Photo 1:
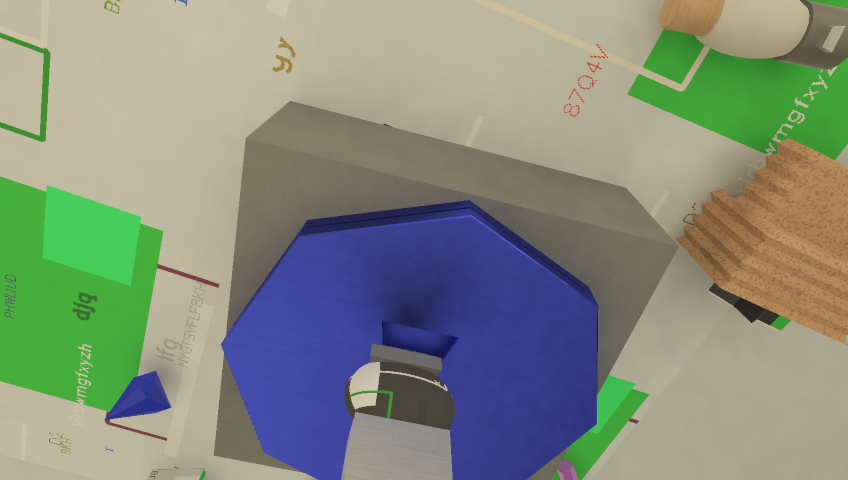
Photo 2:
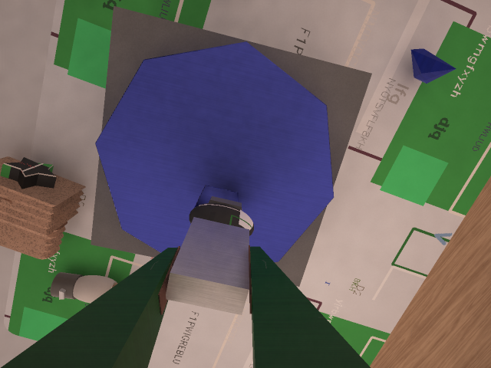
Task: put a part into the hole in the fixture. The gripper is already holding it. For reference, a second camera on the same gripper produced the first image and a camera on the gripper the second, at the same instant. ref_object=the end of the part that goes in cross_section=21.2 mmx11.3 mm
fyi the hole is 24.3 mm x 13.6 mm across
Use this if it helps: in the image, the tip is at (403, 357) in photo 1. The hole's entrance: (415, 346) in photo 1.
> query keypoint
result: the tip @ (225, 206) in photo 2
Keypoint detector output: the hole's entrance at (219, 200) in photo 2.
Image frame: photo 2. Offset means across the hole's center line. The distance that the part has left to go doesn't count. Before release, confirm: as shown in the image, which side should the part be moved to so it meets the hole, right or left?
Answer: Left
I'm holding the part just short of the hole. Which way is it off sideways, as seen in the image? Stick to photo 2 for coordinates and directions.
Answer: Right.
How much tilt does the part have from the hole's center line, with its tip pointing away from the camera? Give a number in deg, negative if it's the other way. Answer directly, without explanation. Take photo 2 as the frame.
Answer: -1
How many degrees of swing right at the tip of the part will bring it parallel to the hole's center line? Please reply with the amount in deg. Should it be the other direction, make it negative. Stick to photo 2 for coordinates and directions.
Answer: -1
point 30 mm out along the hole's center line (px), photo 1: (411, 418)
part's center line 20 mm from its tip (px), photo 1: (400, 405)
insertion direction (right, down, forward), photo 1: [0.02, -0.45, 0.89]
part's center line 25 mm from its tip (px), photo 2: (220, 227)
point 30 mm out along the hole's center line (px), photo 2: (213, 224)
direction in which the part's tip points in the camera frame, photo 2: [0.02, -0.31, 0.95]
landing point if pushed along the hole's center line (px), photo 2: (225, 202)
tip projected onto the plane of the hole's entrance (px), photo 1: (404, 344)
